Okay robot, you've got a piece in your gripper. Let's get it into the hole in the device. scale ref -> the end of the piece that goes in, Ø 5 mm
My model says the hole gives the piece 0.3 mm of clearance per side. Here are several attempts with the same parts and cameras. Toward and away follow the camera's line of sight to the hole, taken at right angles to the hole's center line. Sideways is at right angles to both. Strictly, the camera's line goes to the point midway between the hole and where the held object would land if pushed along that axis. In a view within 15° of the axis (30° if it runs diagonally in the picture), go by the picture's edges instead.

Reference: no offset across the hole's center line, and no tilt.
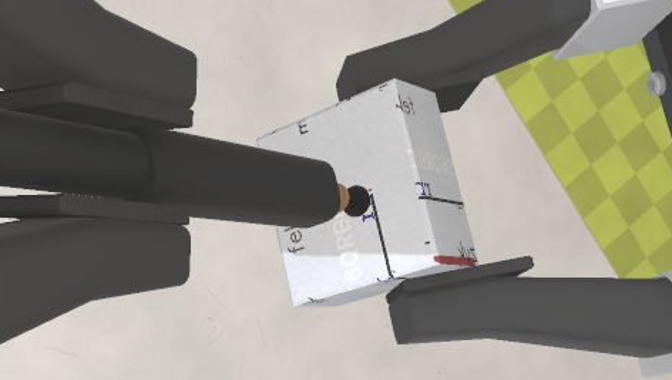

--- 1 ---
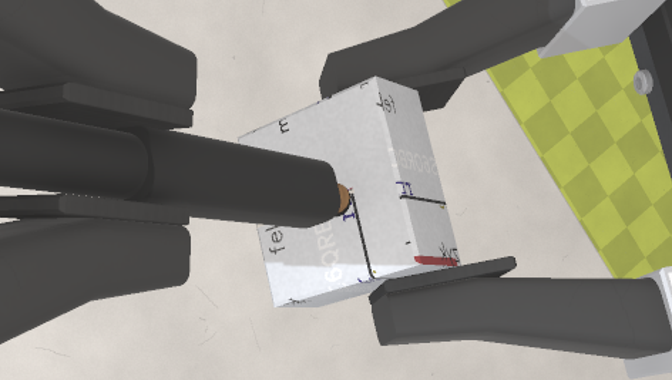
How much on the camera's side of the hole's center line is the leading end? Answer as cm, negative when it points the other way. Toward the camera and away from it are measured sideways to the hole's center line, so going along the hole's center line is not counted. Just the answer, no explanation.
0.13
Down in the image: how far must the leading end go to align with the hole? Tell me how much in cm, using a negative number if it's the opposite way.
0.04

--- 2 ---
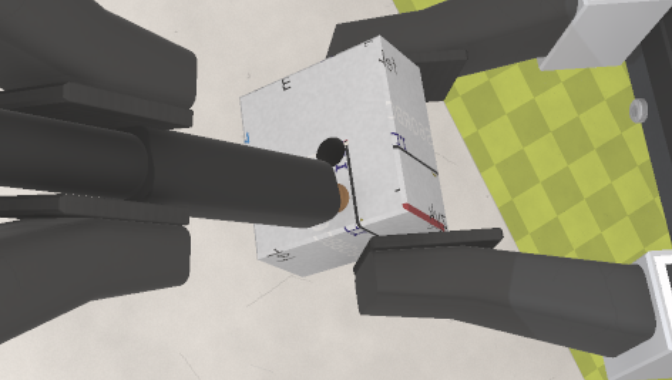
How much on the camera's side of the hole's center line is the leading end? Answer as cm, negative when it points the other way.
0.65
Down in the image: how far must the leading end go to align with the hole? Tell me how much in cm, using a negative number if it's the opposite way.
-0.62

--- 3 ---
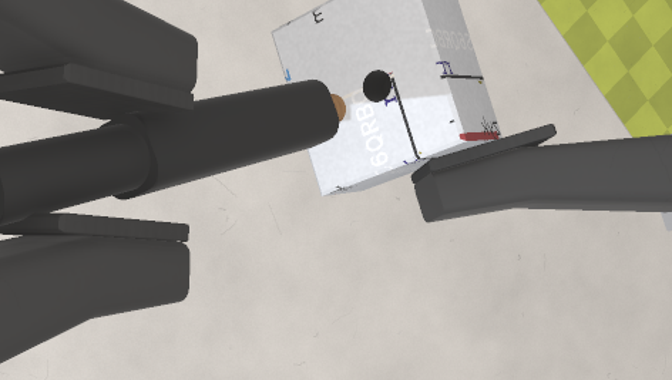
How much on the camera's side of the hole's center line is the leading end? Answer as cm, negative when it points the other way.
-0.13
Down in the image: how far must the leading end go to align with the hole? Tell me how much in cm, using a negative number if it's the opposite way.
-0.39
